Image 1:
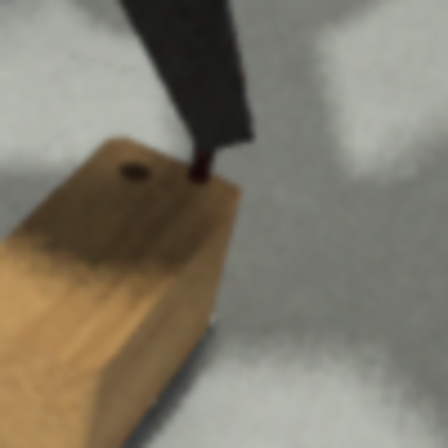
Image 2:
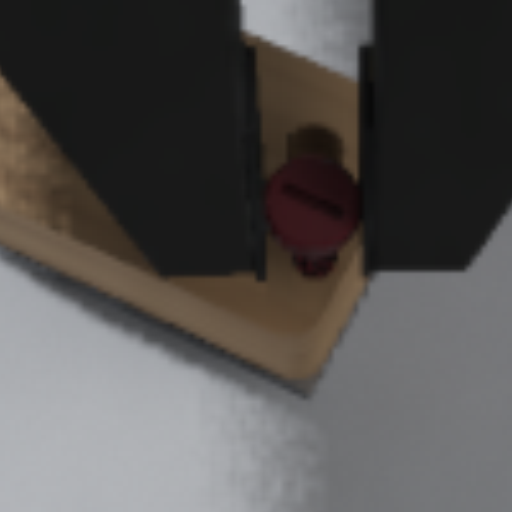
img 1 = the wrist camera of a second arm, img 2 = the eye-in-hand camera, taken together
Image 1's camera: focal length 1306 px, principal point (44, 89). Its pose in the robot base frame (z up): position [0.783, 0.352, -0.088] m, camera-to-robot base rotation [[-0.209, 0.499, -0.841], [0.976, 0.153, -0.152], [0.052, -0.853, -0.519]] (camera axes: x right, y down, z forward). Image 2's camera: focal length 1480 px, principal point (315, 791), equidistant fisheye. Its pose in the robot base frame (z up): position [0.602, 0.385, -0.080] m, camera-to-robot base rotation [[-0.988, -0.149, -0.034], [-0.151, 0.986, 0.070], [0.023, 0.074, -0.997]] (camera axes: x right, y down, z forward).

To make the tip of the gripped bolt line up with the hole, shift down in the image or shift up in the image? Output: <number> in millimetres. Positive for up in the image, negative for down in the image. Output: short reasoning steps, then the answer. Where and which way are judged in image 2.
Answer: Tip at (314, 259), hole at (313, 151)
Gap along the axis ≈ 0.2 mm
Pushed straight in, it lands at (314, 260)
Its miss has a component of 109.1 px down in the image
Scale that way ≈ 10.43 px/mm
Offset = 109.1 / 10.43 = 10.5 mm
Answer: 10.5
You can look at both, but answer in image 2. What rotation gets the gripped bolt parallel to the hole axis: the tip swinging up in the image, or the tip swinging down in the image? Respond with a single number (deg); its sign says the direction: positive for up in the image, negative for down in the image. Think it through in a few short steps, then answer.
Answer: Tip at (314, 259)
20 mm back along its center line: (312, 204)
If it were straight, that would be at (312, 204)
The difference has a component of 0.0 px down in the image
At about 12.29 px/mm, that's 0.0 / 12.29 = 0.0 mm
Its back end leans asin(0.0 / 20) = 0° that way
Answer: 0
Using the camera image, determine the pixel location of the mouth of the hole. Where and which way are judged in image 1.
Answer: (135, 171)
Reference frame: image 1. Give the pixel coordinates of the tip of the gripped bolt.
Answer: (198, 178)
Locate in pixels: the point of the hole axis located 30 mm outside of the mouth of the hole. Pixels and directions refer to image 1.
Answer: (165, 13)
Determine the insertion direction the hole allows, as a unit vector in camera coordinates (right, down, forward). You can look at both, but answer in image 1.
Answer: [-0.11, 0.83, 0.55]
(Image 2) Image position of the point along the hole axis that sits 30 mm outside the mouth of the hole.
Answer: (309, 34)
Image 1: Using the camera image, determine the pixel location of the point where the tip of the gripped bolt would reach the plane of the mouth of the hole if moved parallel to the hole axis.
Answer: (198, 178)
